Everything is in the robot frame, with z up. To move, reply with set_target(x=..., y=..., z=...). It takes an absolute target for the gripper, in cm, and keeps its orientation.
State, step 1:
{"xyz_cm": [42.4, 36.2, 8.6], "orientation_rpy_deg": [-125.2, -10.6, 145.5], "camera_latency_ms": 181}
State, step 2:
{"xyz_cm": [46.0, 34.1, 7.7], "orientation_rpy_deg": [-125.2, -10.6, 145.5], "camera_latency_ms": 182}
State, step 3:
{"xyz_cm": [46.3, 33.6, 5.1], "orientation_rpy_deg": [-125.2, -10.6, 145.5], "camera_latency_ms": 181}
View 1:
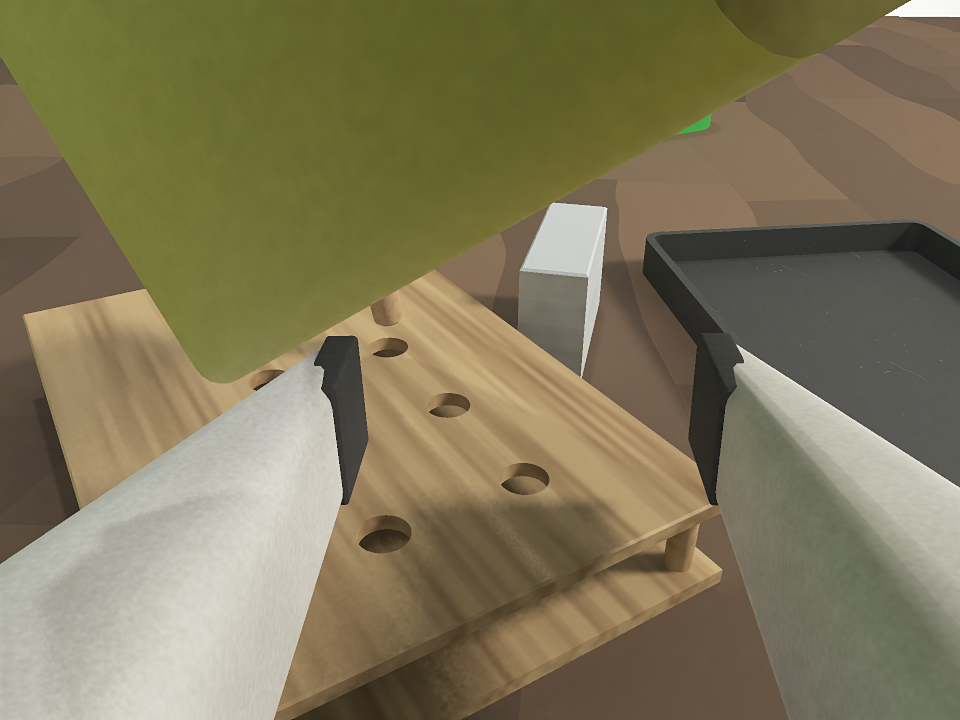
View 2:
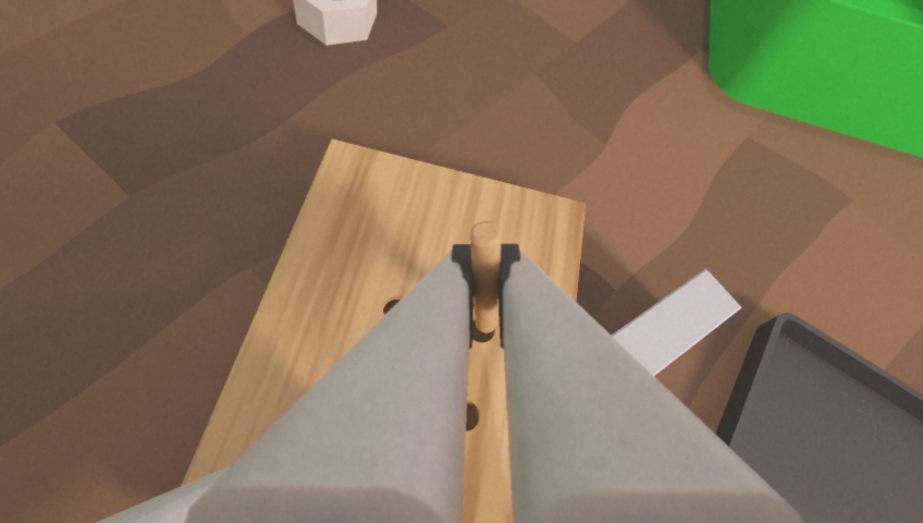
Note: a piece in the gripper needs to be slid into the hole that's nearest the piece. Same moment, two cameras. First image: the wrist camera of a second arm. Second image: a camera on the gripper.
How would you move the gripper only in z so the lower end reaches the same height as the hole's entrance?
set_target(x=46.3, y=33.6, z=4.4)
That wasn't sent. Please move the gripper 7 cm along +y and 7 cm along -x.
set_target(x=39.3, y=40.6, z=5.1)
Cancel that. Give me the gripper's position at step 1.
[42.4, 36.2, 8.6]
